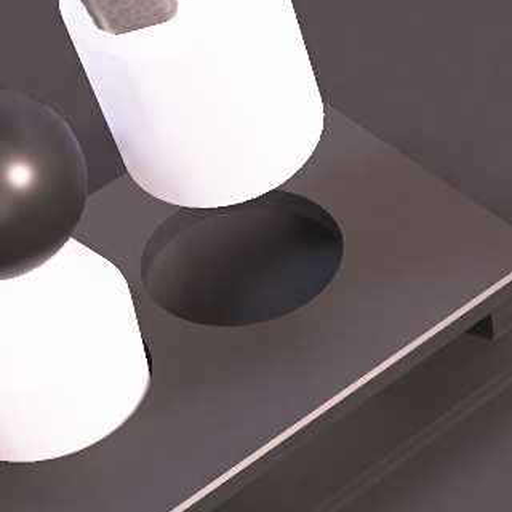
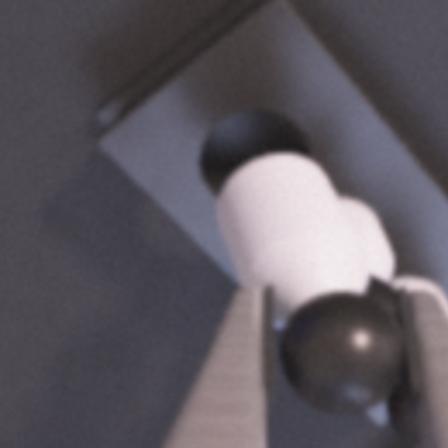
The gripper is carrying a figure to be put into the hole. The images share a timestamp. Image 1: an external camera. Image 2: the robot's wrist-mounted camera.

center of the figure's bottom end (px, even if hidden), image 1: (224, 132)
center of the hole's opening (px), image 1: (242, 255)
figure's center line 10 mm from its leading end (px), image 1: (195, 54)
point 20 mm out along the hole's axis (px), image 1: (208, 86)
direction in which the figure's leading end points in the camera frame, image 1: [0.08, 0.62, 0.78]
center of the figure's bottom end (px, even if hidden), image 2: (272, 202)
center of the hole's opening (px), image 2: (254, 160)
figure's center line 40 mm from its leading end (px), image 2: (357, 385)
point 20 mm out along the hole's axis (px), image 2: (269, 221)
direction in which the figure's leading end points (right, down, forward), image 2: [-0.18, -0.56, 0.81]
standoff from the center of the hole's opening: 15.4 mm
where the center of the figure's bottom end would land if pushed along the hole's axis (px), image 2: (260, 156)
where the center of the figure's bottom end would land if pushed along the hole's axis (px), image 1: (249, 261)

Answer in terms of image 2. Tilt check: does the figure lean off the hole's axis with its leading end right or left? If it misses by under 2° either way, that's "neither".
left

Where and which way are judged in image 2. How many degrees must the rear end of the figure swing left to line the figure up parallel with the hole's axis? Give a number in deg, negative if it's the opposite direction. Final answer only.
6

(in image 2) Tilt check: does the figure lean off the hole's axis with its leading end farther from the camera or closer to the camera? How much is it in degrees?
closer, 7°

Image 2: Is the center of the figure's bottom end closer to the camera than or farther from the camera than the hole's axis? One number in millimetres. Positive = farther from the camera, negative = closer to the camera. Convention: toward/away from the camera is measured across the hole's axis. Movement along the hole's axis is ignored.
-0.4

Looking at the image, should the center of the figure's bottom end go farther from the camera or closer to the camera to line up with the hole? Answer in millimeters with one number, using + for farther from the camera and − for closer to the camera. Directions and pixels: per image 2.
0.4

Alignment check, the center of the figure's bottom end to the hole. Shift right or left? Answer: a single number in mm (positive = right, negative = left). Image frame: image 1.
-0.5
